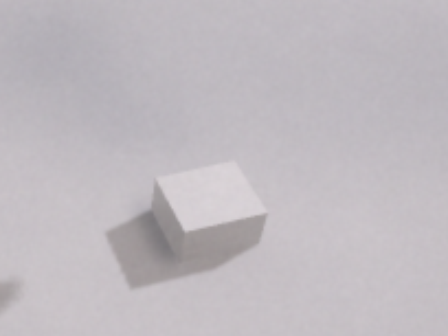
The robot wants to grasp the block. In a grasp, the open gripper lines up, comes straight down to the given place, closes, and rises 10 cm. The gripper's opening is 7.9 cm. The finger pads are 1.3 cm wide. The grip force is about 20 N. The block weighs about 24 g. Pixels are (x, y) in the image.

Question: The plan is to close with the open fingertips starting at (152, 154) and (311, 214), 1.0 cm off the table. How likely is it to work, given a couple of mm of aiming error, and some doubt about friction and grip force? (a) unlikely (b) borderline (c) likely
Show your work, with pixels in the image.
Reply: Way in: clear.
The fingers overlap it by 1.0 cm from their tips.
They meet a corner or a slope.
That's too steep for friction to hold.
Answer: a
